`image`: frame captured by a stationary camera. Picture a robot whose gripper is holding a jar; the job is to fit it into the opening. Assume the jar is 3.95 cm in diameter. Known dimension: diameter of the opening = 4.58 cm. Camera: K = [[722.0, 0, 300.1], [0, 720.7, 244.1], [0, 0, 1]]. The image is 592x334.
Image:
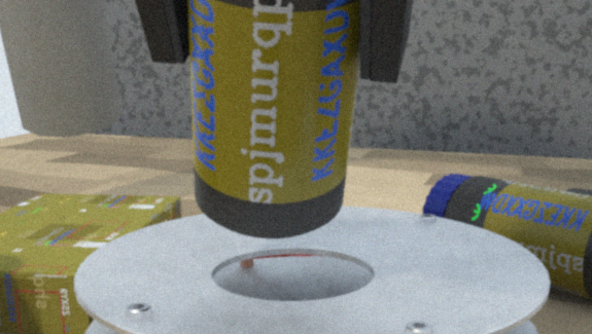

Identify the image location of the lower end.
(269, 198)

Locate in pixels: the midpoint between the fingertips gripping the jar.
(281, 48)

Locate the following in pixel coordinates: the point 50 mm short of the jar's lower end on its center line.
(277, 15)

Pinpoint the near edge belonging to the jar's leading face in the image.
(267, 238)

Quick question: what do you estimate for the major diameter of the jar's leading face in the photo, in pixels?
132 px

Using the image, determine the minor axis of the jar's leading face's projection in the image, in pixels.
75 px

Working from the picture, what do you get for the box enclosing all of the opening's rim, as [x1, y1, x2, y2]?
[211, 248, 374, 301]

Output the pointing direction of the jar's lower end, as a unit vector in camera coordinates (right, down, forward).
[-0.06, 0.79, 0.61]

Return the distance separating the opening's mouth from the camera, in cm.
20.4 cm

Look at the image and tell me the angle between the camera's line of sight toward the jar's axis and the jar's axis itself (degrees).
56°

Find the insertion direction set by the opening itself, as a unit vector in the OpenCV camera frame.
[0.01, 0.96, 0.29]

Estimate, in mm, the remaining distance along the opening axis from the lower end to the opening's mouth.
22.2 mm

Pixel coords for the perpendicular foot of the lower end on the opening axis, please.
(292, 194)

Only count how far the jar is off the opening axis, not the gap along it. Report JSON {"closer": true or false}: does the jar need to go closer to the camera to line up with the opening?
{"closer": false}

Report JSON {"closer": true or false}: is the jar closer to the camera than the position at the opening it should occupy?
{"closer": true}

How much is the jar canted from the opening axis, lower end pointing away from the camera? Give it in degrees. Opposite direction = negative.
21

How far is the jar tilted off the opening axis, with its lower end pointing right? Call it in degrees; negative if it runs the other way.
-3
